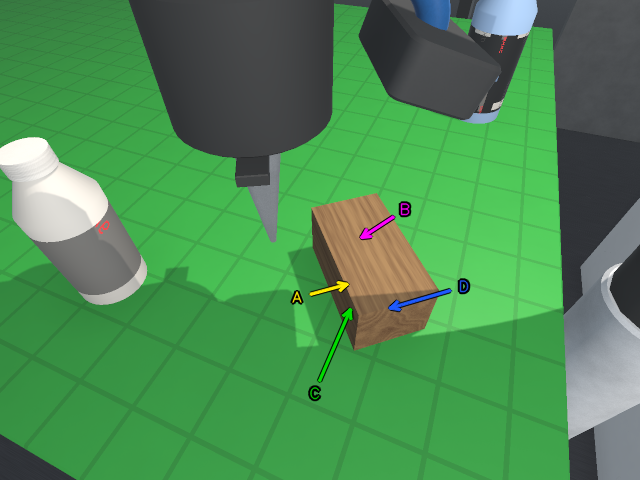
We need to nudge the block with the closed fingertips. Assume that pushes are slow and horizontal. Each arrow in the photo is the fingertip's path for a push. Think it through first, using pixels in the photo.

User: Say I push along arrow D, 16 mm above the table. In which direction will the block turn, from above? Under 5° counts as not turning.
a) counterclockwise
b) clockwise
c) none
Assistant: Center of mass: (366, 266)
Path: (449, 290) to (390, 307)
Looking along the push, its line passes 37 mm left of the center of mass.
Pushing on the left turns it clockwise.
Answer: b
